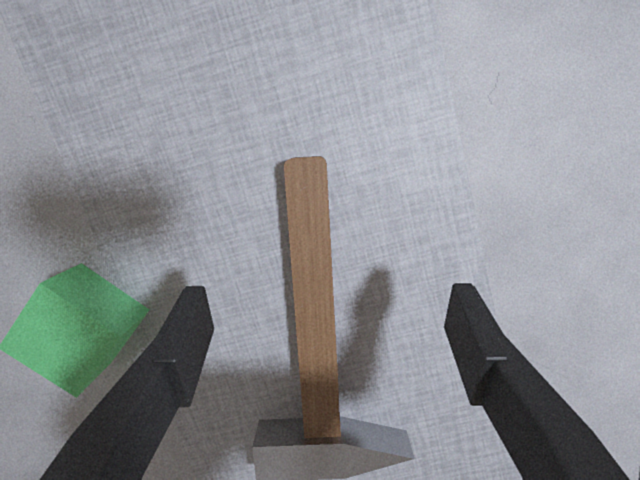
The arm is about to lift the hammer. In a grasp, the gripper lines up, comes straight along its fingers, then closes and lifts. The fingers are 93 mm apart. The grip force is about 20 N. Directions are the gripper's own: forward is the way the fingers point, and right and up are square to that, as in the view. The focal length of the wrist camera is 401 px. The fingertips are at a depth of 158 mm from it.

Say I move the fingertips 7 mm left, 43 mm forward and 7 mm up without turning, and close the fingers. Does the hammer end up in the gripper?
No
